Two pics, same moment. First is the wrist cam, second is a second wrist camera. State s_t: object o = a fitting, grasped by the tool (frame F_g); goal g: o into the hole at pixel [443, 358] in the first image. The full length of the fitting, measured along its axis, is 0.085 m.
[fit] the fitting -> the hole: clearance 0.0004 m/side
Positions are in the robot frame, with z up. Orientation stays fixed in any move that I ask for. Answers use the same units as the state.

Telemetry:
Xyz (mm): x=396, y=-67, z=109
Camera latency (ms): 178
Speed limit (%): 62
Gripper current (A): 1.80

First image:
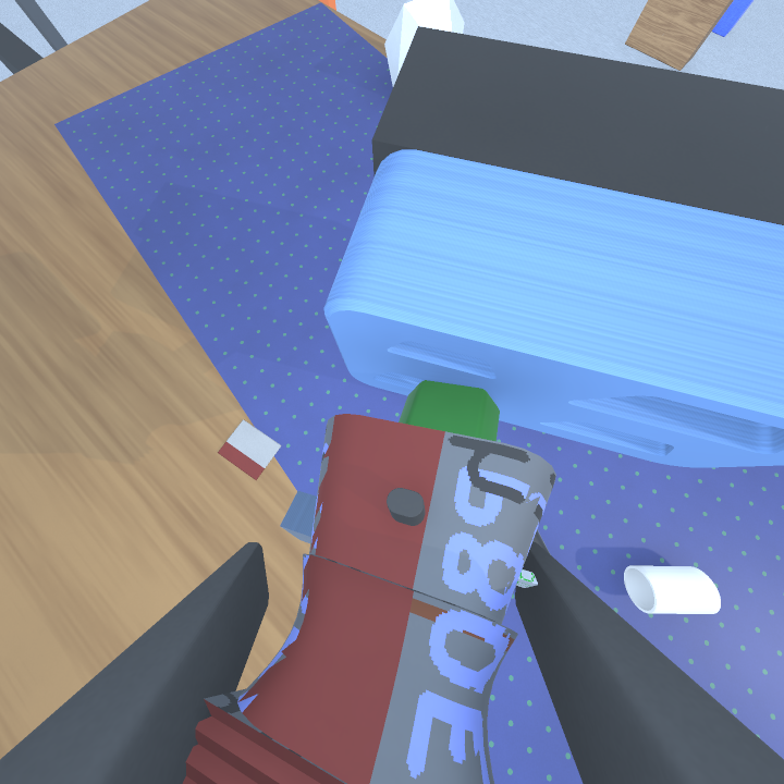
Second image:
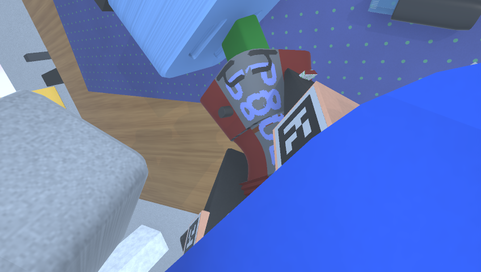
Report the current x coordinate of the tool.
396
